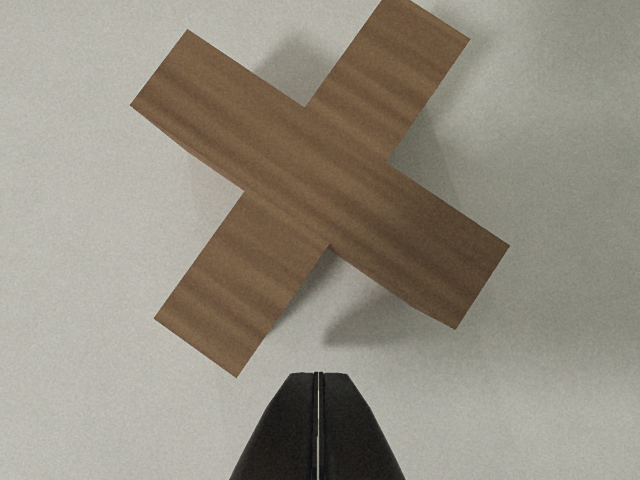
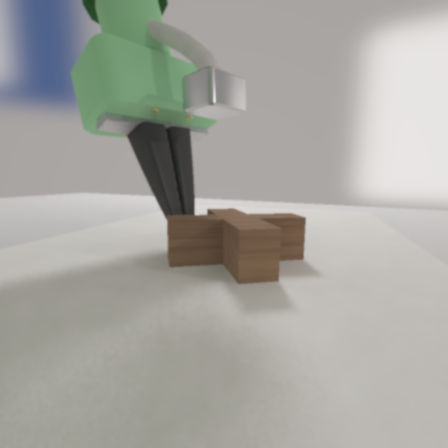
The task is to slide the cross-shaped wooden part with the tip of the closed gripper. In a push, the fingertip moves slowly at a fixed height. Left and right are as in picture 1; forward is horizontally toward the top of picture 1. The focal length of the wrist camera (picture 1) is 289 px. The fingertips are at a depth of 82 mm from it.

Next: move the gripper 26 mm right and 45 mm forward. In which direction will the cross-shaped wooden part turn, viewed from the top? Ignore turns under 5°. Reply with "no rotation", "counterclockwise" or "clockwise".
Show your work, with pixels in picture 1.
The push goes from (318, 377) to (408, 221).
In picture 1, it goes mostly up.
The center of mass is at (317, 189).
The push's line passes right of the center of mass.
Pushing up, right of the center of mass, turns it counterclockwise.
Answer: counterclockwise
